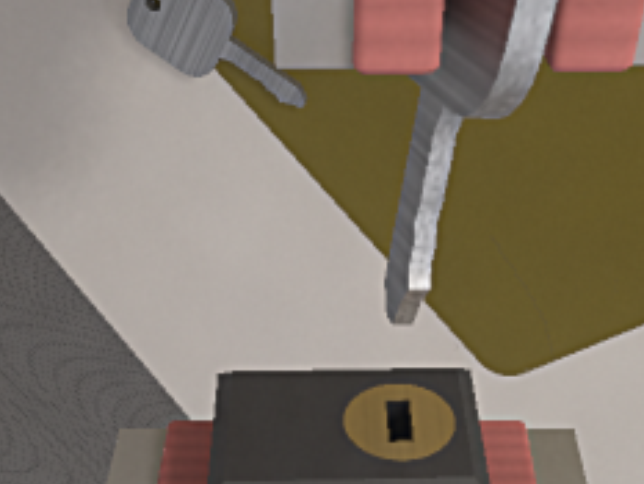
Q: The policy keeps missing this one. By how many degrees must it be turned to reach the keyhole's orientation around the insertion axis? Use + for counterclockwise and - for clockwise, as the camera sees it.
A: -16°
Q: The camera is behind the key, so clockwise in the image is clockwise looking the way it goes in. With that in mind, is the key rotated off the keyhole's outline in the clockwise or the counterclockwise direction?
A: It's rotated off in the counterclockwise direction.
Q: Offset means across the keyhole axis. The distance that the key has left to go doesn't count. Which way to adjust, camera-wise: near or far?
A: Near.
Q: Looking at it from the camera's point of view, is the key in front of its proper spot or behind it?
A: behind
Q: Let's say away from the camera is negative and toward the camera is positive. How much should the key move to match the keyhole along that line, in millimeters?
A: +4.3 mm
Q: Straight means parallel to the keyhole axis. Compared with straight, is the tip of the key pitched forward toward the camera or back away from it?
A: The tip is pitched forward toward the camera.
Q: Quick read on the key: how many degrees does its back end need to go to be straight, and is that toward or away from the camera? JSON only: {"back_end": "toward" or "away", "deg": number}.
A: {"back_end": "toward", "deg": 10}
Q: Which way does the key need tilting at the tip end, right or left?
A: Right
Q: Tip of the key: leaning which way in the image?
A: Left
